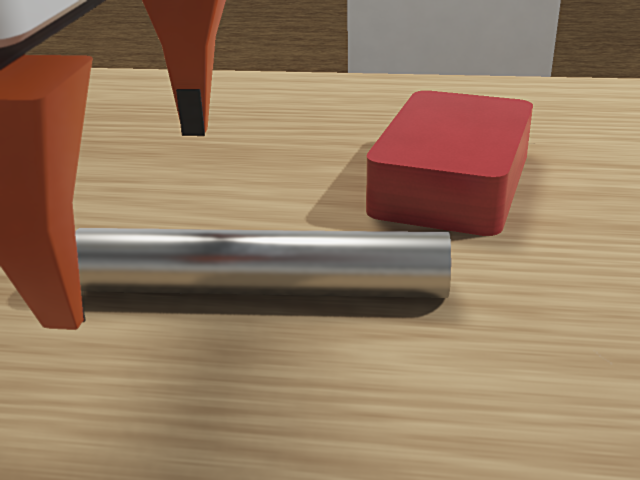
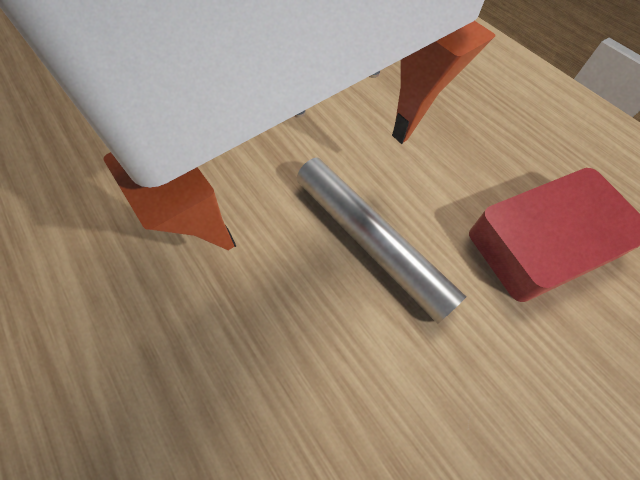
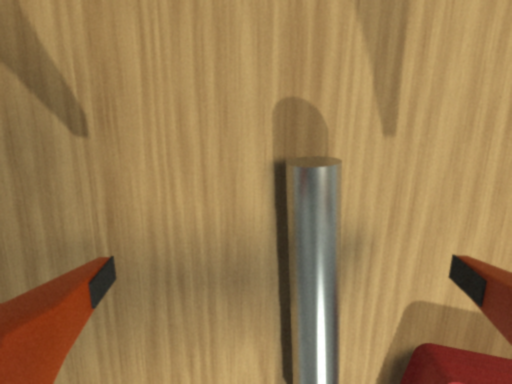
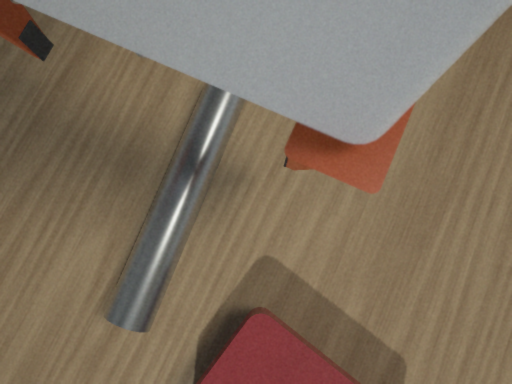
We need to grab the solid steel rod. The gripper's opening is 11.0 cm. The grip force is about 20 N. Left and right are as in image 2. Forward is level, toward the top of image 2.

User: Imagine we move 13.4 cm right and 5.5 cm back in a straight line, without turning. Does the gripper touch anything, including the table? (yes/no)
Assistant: no
